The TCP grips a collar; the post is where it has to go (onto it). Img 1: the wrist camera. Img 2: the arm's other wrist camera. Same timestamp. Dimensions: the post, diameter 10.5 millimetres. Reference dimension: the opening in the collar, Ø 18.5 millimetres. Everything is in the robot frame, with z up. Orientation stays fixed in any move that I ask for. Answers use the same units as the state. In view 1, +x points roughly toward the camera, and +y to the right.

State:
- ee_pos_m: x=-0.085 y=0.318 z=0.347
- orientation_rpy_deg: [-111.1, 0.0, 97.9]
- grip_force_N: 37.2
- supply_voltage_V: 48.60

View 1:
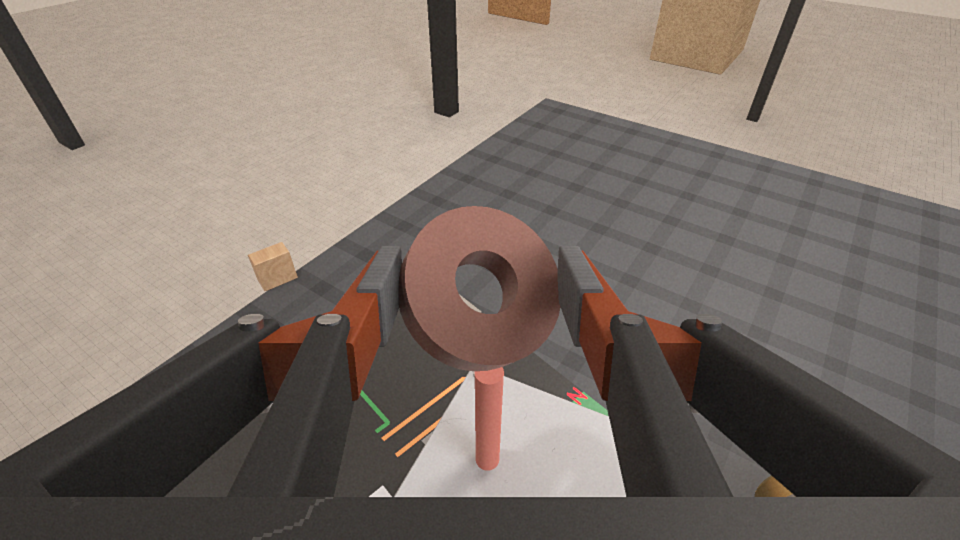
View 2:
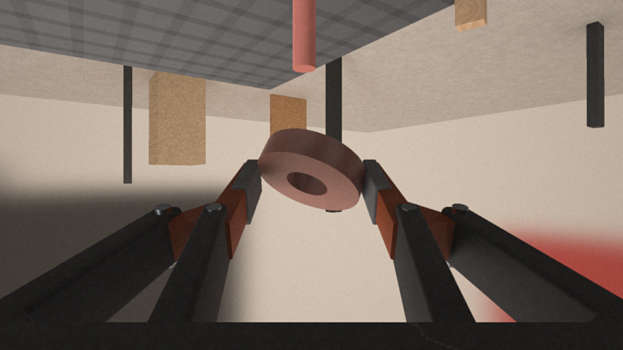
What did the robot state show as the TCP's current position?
x=-0.085 y=0.318 z=0.347
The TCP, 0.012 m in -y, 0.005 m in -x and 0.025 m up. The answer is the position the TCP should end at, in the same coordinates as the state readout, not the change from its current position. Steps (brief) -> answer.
Now at x=-0.085 y=0.318 z=0.347
Move by x=-0.005 y=-0.012 z=0.025
x: -0.085 - 0.005 = -0.090
y: 0.318 - 0.012 = 0.306
z: 0.347 + 0.025 = 0.372
=> x=-0.090 y=0.306 z=0.372
